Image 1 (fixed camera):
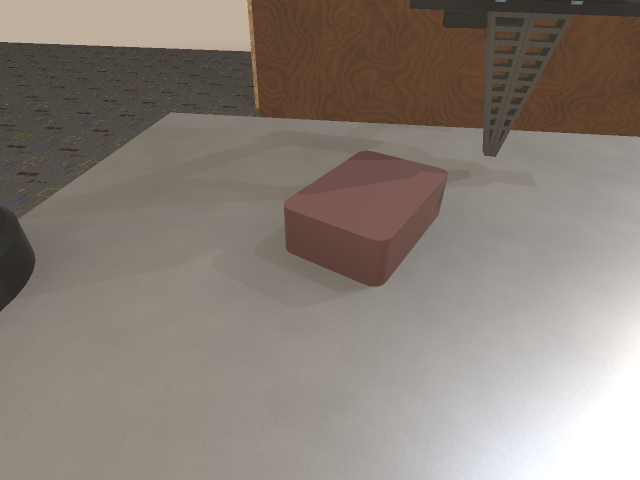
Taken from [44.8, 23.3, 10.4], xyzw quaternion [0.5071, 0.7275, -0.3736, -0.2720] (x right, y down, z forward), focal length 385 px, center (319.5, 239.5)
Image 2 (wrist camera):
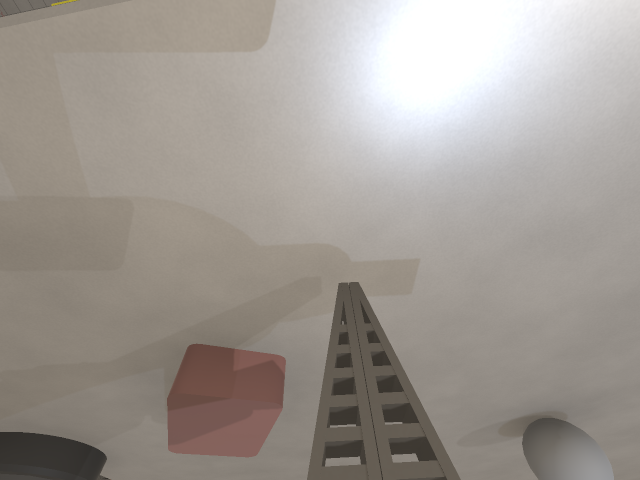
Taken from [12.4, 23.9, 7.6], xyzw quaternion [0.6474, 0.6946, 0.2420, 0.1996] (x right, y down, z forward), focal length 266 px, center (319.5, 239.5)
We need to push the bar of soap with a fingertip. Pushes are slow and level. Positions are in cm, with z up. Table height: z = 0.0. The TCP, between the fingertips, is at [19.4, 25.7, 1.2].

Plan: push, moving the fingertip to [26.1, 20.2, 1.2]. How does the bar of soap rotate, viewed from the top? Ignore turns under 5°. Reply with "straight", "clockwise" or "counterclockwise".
counterclockwise
